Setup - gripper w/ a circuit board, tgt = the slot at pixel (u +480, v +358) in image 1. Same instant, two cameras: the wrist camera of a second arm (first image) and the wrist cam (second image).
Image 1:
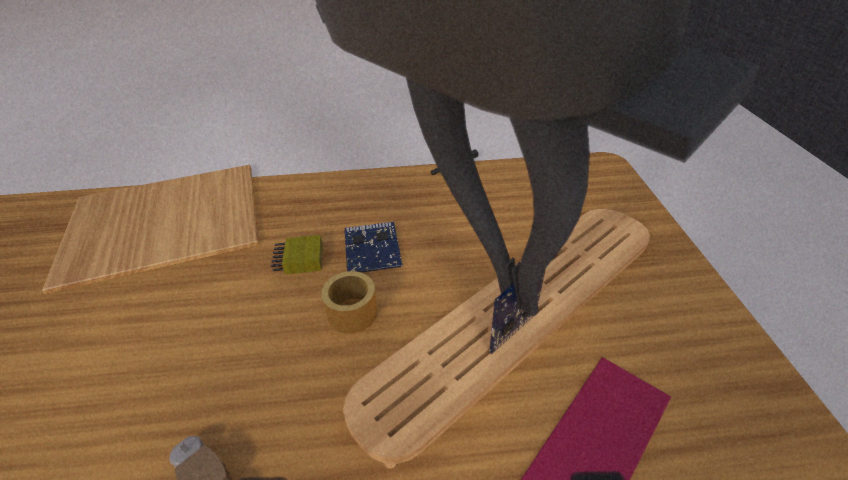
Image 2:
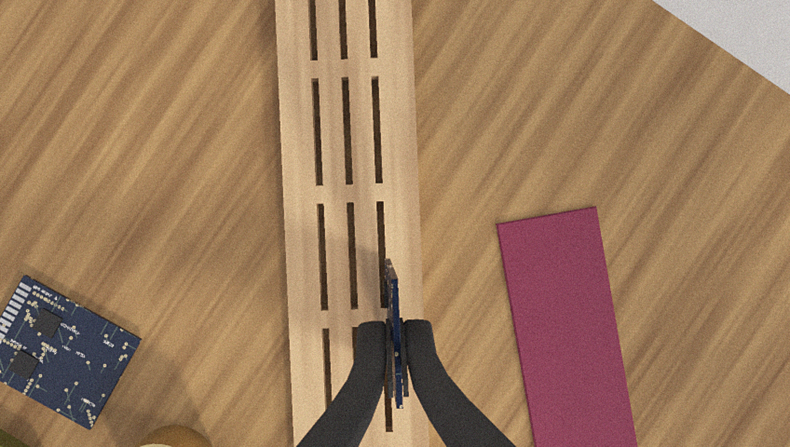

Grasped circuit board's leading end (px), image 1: [513, 333]
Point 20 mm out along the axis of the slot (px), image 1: [483, 330]
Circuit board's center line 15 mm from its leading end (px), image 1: [516, 314]
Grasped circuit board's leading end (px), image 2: [389, 311]
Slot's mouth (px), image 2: [387, 378]
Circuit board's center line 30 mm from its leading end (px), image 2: [395, 335]
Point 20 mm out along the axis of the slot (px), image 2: [387, 397]
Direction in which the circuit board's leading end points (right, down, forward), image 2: [-0.06, -0.07, 1.00]
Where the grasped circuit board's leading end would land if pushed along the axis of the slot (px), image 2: [389, 310]
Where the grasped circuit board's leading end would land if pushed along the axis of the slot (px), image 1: [512, 335]
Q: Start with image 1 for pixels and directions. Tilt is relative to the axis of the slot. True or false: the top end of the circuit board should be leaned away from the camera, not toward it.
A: True
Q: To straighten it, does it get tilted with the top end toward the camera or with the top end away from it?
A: Top away
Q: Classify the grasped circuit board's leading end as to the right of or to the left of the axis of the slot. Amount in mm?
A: Right, 12.8 mm
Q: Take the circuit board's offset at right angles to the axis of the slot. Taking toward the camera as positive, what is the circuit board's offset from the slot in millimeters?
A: -15.6 mm
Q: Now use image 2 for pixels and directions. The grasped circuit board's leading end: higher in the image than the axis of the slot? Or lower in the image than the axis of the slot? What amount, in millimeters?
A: Higher, 20.2 mm
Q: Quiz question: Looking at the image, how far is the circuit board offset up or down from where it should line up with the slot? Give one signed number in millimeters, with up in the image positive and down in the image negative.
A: +20.2 mm
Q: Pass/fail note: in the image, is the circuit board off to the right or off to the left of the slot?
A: Off to the right
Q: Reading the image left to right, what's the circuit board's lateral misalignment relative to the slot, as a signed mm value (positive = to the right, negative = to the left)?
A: +0.6 mm
